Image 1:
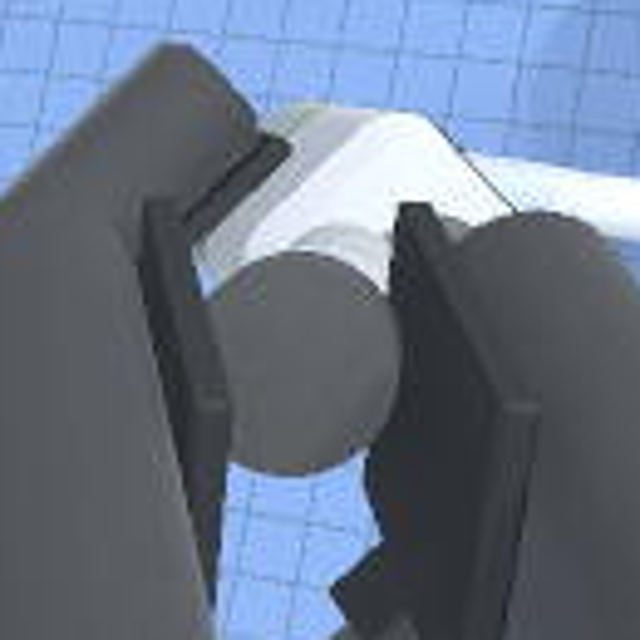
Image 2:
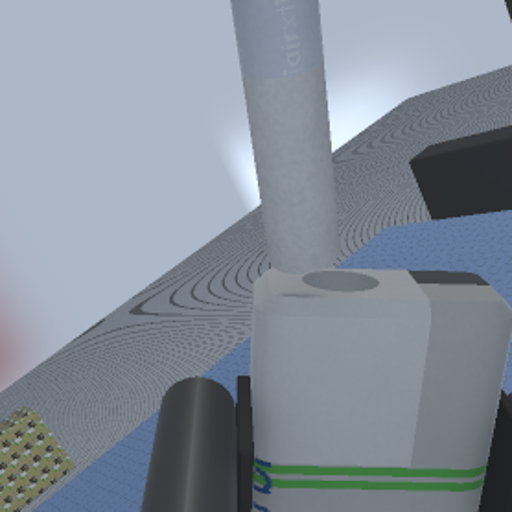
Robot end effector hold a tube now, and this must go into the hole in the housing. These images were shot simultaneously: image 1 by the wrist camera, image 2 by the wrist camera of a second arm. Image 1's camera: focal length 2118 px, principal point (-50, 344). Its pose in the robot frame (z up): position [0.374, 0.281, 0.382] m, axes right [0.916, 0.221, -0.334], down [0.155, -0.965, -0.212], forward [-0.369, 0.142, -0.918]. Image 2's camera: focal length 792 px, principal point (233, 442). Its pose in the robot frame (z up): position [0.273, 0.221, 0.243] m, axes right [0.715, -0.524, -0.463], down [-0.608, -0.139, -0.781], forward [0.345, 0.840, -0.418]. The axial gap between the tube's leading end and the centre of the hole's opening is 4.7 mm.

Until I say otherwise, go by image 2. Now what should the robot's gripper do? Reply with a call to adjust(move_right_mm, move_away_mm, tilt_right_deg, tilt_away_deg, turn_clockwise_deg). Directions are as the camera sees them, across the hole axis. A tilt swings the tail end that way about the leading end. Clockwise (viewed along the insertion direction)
adjust(5.6, 6.7, 10, 11, 0)
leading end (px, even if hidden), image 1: (340, 286)
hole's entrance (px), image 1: (430, 284)
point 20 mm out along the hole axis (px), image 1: (495, 313)
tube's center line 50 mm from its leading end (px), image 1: (293, 361)
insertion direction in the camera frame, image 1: [-0.02, -0.14, 0.99]
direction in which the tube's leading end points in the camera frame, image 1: [0.24, -0.12, 0.96]
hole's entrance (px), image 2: (340, 280)
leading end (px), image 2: (305, 259)
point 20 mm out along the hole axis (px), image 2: (352, 146)
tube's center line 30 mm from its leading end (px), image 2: (279, 39)
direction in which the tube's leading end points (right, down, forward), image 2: [0.16, 0.79, 0.59]
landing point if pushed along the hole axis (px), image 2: (303, 290)
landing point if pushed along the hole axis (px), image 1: (329, 280)
